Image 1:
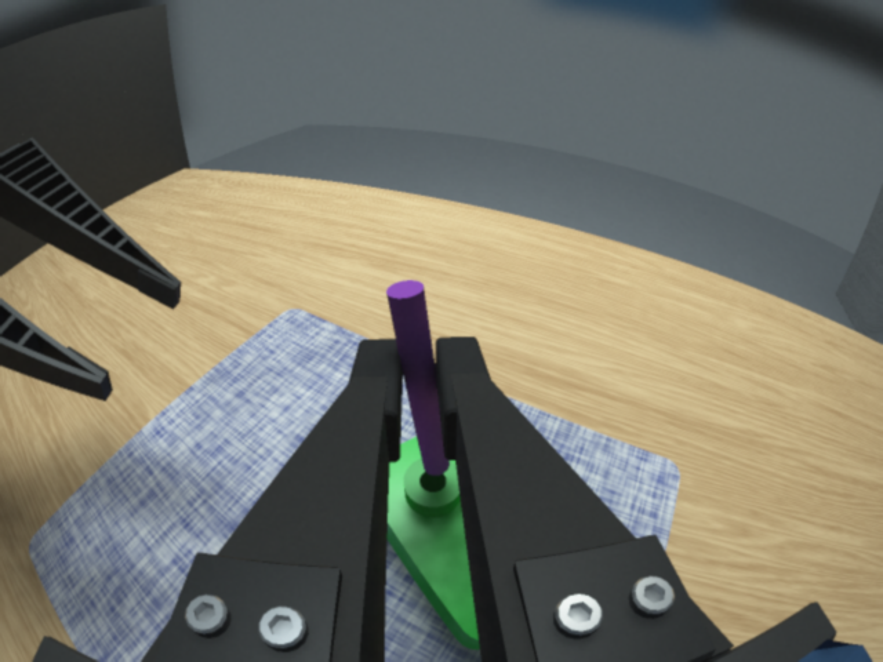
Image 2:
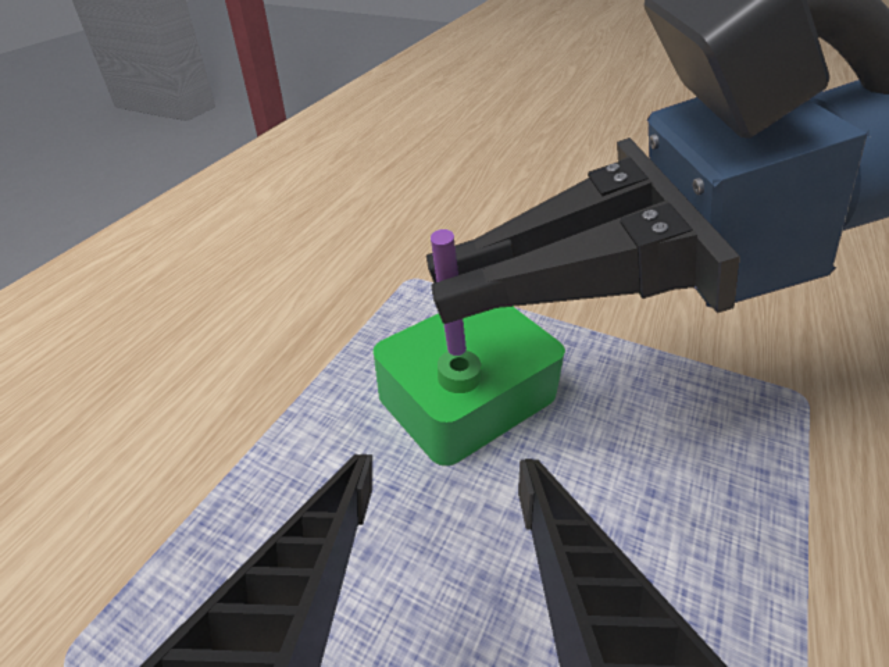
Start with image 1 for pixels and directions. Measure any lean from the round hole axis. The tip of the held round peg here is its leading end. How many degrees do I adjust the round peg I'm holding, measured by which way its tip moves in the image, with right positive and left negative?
-7°

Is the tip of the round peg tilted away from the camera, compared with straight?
No

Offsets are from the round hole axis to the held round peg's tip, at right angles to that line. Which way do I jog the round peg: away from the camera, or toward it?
toward

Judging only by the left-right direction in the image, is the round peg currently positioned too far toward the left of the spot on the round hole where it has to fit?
No

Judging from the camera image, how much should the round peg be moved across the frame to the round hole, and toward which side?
1.1 mm toward the left

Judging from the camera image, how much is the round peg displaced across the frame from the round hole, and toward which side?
1.1 mm toward the right
